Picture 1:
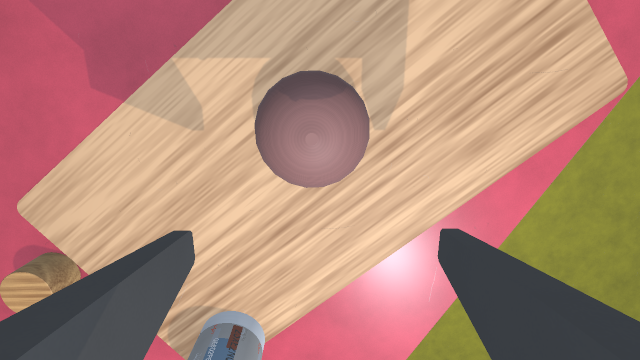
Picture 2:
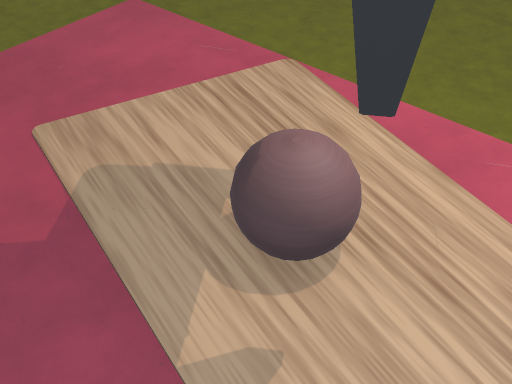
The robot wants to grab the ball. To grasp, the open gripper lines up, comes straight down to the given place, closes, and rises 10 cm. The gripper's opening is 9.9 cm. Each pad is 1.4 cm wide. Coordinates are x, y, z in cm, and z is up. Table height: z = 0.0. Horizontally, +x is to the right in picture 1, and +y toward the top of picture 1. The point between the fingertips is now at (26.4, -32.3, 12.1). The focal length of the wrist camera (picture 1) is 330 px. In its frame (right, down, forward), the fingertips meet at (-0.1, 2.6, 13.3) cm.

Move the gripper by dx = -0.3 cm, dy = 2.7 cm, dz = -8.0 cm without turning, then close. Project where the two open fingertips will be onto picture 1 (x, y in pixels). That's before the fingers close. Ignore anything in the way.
(230, 145) and (392, 144)

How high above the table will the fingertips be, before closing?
4.1 cm

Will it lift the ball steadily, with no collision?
Yes.

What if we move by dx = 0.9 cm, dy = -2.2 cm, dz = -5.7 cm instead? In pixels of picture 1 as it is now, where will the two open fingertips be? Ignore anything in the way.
(247, 235) and (416, 234)

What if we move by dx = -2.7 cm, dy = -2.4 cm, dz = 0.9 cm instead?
(122, 310) and (372, 308)
